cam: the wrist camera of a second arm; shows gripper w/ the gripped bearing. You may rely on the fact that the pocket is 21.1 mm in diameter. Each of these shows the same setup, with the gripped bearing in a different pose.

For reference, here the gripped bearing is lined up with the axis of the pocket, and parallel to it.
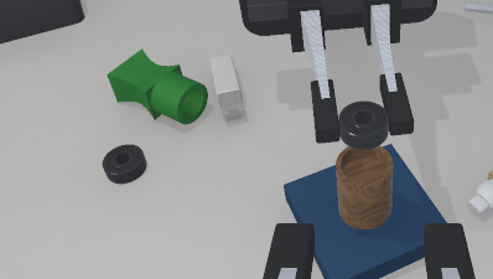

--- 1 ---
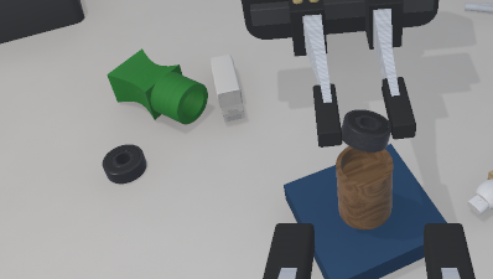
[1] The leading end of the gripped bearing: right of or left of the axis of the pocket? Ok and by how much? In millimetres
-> 0 mm
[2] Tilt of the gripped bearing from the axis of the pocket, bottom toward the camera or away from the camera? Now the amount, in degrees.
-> Toward, 15°
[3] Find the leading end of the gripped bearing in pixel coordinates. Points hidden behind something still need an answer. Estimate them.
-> (364, 138)
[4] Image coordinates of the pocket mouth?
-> (364, 163)
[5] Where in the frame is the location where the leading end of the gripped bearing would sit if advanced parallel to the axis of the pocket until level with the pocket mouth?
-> (364, 164)

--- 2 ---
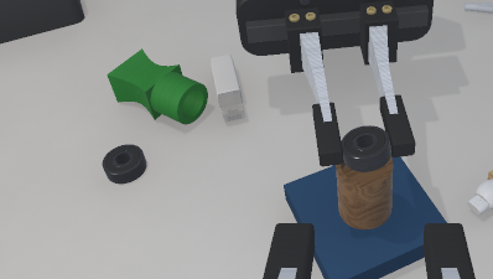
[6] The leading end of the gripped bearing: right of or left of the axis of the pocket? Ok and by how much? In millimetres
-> Right, 1 mm
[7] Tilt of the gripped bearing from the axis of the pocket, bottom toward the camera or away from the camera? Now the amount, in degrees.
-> Toward, 6°
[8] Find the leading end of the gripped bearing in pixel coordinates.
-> (367, 154)
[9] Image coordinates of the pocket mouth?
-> (364, 163)
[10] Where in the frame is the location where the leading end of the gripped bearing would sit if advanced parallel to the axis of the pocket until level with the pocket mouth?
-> (367, 168)

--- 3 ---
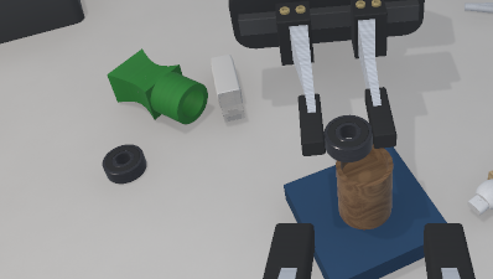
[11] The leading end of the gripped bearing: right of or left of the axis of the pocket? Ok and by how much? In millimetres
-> Left, 7 mm
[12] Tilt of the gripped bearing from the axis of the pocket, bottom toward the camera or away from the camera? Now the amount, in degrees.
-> 0°
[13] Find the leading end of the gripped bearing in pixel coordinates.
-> (348, 144)
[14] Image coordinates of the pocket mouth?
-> (364, 163)
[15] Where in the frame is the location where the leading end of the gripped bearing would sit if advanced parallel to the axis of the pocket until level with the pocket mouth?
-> (349, 159)

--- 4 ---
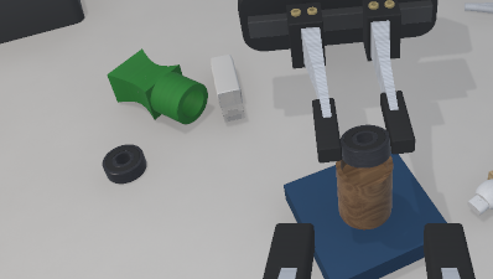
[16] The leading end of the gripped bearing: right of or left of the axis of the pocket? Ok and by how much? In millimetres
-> Right, 1 mm
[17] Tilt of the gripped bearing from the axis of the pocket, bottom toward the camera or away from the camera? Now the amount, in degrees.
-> Toward, 14°
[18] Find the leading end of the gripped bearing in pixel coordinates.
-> (366, 153)
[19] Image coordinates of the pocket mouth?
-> (364, 163)
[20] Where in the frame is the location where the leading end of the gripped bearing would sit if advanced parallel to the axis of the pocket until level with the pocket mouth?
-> (366, 173)
